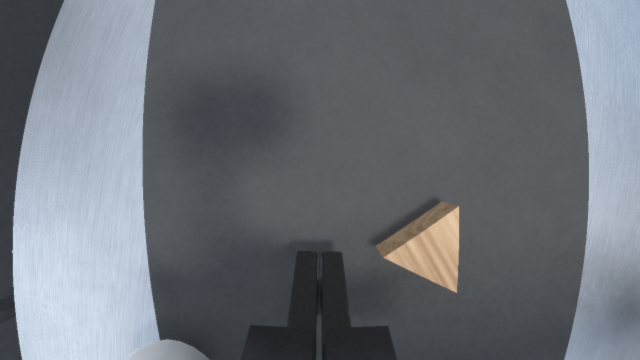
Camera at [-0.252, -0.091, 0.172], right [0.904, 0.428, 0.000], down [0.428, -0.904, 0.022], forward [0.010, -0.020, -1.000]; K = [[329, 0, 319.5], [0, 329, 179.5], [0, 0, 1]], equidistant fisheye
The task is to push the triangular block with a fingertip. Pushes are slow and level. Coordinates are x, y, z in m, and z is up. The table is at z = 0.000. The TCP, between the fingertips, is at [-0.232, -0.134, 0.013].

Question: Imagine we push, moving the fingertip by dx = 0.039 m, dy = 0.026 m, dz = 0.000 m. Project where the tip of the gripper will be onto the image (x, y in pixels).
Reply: [411, 252]

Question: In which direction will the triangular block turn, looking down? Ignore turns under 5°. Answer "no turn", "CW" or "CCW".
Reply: CW

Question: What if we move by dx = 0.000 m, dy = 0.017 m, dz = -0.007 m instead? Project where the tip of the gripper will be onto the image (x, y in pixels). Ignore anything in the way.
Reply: [333, 235]

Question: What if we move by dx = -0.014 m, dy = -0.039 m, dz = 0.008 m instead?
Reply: [260, 326]

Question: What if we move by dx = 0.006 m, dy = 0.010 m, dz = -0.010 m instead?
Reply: [338, 250]
